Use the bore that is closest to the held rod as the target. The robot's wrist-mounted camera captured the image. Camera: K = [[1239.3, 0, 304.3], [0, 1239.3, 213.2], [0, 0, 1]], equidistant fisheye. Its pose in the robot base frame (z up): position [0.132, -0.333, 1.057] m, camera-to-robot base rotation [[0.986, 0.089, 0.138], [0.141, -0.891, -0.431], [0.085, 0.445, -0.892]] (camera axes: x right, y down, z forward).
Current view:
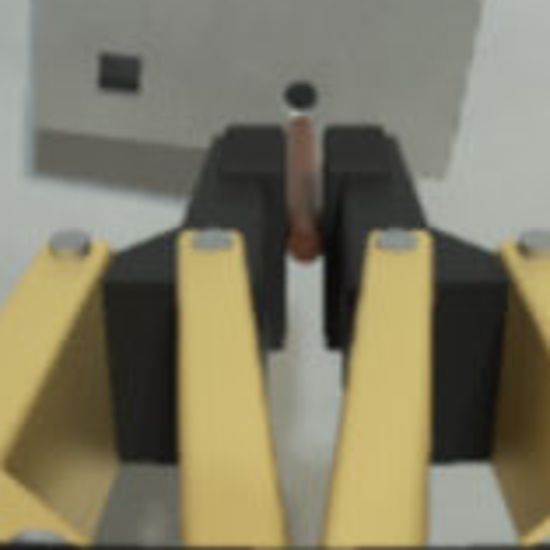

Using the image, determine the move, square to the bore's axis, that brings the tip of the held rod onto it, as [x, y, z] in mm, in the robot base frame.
[-0.5, 2.9, 0.0]
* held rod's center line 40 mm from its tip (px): (304, 221)

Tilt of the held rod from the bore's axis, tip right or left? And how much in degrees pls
left, 0.9°
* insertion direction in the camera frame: [0.00, -0.44, 0.90]
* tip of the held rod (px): (300, 129)

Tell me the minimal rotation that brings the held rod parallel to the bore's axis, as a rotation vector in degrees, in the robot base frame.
[4, 0, 0]
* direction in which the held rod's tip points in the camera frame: [-0.02, -0.37, 0.93]
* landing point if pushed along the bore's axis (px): (300, 114)

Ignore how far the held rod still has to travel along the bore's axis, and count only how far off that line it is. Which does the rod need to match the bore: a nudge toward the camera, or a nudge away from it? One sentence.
It needs a nudge toward the camera.

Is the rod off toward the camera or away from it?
away
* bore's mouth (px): (300, 98)

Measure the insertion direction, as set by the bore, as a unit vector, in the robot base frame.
[0.09, 0.00, -1.00]

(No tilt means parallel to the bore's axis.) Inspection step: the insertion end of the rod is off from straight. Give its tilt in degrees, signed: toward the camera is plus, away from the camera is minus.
-4.0°

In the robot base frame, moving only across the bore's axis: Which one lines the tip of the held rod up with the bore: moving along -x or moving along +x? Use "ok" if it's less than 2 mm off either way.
ok

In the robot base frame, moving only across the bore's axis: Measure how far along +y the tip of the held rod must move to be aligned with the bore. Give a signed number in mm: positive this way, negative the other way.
+3
